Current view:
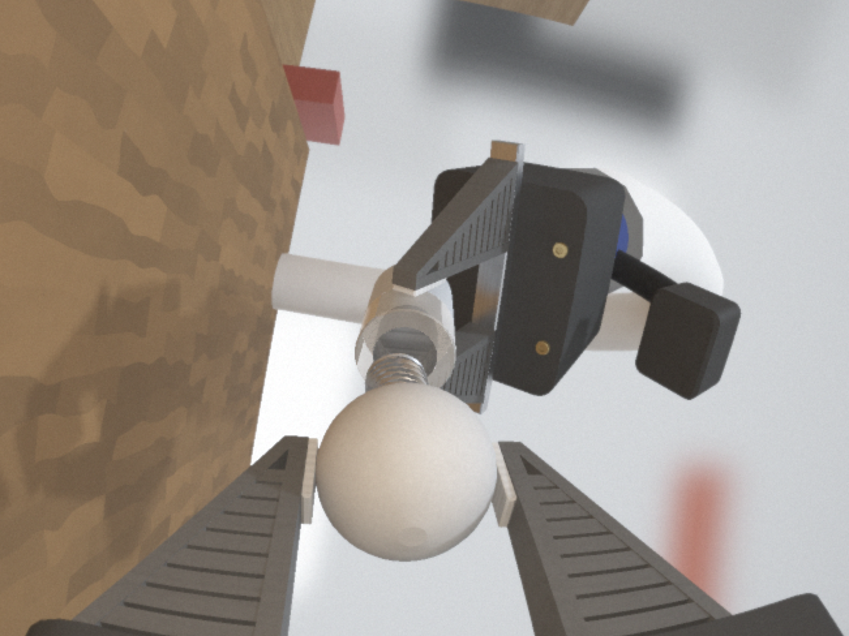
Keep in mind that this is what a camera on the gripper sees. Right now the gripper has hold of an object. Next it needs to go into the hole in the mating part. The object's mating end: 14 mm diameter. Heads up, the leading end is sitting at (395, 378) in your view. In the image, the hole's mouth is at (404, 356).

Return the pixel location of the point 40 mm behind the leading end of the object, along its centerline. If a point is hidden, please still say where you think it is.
(409, 503)
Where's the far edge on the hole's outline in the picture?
(400, 384)
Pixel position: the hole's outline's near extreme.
(408, 327)
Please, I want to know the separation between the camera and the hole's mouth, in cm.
12.9 cm
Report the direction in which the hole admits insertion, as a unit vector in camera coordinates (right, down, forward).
[0.16, -0.35, 0.92]
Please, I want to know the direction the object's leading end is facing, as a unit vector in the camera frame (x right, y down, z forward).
[0.03, -0.36, 0.93]
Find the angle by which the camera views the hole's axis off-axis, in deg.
27°
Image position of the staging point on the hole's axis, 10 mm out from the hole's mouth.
(402, 377)
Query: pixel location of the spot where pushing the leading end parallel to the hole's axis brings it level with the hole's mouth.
(398, 359)
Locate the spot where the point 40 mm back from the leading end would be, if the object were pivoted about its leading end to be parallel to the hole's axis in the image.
(376, 499)
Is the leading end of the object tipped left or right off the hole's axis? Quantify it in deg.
Left, 8°
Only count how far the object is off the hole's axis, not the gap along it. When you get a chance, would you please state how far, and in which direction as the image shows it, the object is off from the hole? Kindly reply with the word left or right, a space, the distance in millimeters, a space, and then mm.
left 1.4 mm
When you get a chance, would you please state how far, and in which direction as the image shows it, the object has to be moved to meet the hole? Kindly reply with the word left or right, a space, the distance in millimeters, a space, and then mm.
right 1.4 mm
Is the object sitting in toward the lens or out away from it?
out
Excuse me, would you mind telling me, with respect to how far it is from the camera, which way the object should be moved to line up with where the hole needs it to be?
Nearer the camera
